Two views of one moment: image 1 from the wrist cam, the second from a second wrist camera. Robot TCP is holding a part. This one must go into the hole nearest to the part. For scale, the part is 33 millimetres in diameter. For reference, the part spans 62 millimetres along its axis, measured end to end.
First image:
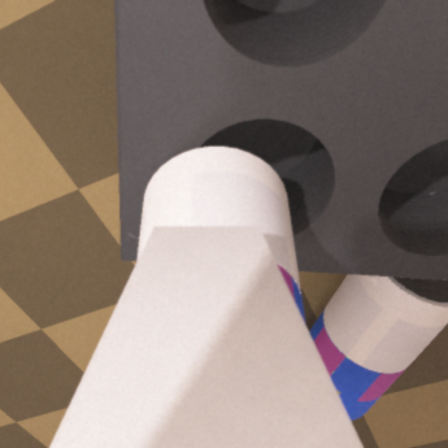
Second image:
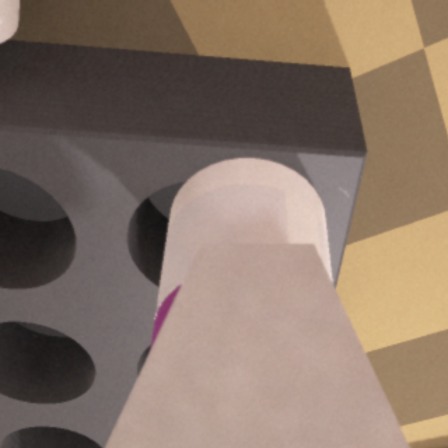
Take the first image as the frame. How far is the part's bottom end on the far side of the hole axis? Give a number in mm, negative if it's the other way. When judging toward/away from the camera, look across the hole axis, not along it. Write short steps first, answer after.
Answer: The first image: leading end at [215, 208], hole at [259, 187]
The second image: leading end at [247, 224], hole at [203, 245]
Let g be the gap along the axis, d the offset away from the first image's camera, and s the offset to the right in the first image
s ≈ -10.2 mm
In the first image it looks 3.6 mm out along the axis: 0.59 g + 0.81 d + 0.05 s = 3.6
In the second image it looks -5.3 mm out along the axis: 0.64 g - 0.75 d + 0.16 s = -5.3
Solving: g = 0.1 mm, d = 5.0 mm
Final answer: 5.0

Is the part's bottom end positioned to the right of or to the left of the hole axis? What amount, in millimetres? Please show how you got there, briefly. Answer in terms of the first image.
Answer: Leading end at [215, 208], hole at [259, 187]
Gap along the axis ≈ 0.1 mm
Pushed straight in, it lands at [215, 208]
Its miss has a component of 45.0 px to the left
Scale that way ≈ 4.42 px/mm
Offset = 45.0 / 4.42 = 10.2 mm
Final answer: 10.2 mm left
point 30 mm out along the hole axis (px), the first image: [268, 281]
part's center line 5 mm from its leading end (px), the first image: [215, 222]
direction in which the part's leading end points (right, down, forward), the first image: [0.00, -0.73, 0.68]
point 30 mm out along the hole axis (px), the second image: [195, 347]
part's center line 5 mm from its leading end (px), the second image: [247, 239]
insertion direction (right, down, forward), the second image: [0.00, -0.73, 0.68]
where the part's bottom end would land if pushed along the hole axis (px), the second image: [247, 224]
